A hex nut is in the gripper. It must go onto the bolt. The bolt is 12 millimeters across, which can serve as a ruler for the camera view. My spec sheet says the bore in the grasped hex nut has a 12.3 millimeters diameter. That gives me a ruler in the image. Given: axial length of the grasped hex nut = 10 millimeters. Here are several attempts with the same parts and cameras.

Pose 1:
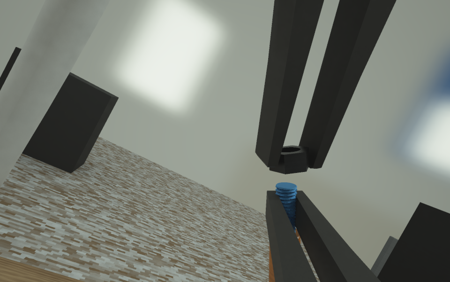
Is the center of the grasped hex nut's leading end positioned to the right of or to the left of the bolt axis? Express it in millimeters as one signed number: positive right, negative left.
1
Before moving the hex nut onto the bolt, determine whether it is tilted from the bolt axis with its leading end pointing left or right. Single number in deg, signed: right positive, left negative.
5
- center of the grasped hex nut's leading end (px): (289, 168)

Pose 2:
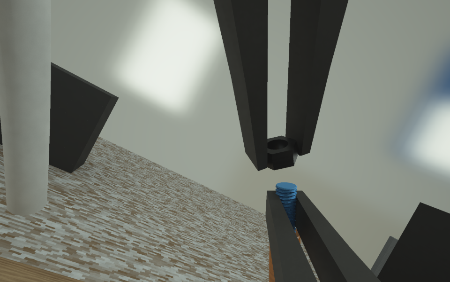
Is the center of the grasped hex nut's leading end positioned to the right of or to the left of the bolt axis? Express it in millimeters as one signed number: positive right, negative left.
-5
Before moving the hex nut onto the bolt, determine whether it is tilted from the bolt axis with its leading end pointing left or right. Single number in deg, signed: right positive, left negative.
7
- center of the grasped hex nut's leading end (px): (278, 160)

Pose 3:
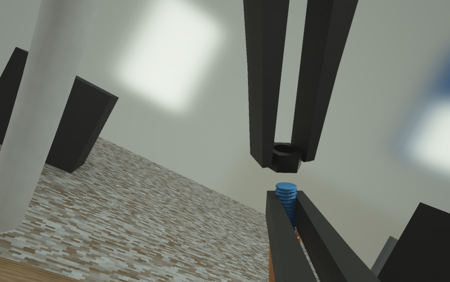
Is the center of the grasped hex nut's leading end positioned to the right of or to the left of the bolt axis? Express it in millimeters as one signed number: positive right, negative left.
-3
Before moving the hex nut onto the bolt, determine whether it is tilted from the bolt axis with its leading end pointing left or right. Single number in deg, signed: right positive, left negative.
-6
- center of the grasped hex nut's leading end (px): (281, 165)

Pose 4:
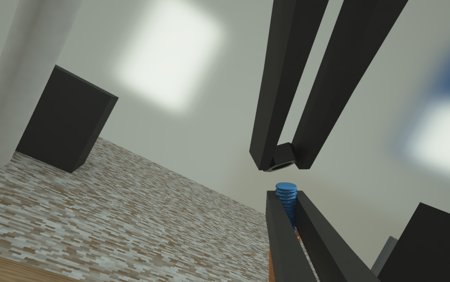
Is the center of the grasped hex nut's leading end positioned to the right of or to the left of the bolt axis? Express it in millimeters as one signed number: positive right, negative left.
-3
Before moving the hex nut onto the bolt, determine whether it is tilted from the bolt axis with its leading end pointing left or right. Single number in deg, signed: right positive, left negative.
22
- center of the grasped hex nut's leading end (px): (281, 166)

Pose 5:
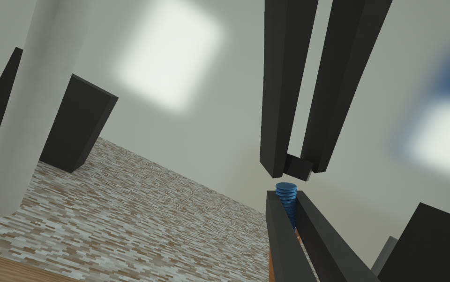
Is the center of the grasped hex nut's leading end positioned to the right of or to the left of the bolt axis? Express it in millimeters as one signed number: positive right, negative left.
2
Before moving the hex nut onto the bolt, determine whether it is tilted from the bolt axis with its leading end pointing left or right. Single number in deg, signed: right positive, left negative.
-19
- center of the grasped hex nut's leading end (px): (289, 174)

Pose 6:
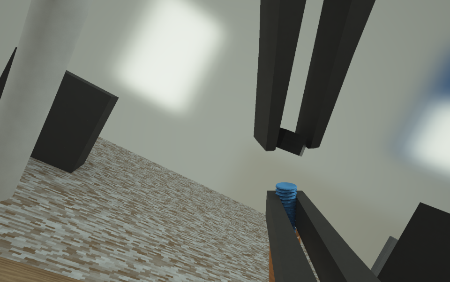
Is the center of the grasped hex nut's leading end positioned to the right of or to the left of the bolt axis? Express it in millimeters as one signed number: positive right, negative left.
-2
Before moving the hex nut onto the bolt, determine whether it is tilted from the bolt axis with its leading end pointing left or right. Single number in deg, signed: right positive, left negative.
-20
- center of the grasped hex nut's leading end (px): (283, 149)

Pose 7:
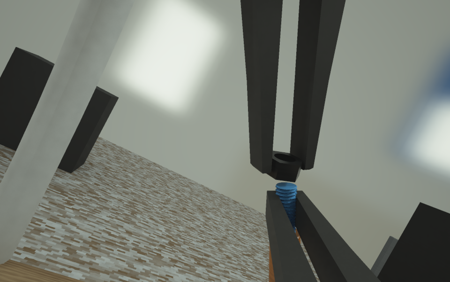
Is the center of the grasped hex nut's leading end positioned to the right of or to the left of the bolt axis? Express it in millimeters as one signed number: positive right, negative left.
-3
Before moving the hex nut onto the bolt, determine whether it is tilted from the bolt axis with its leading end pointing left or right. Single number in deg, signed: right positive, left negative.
-12
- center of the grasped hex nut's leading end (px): (280, 173)

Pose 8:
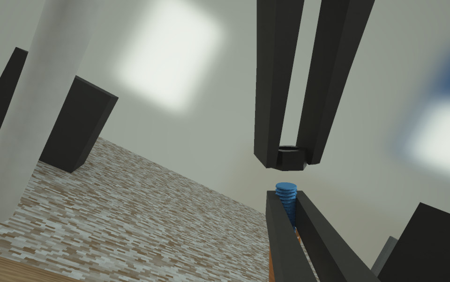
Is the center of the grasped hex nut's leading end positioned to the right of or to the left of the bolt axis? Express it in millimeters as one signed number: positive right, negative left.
0
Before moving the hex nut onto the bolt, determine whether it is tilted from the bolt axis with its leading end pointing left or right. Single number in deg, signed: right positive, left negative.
0
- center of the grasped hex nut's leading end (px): (286, 166)
